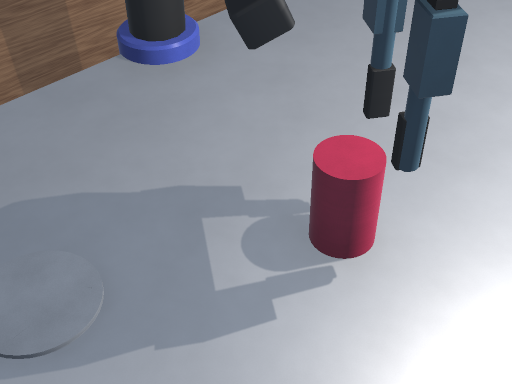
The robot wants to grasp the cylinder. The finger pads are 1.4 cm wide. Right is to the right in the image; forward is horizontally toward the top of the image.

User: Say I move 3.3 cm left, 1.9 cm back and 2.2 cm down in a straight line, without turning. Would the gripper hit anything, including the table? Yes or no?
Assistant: Yes
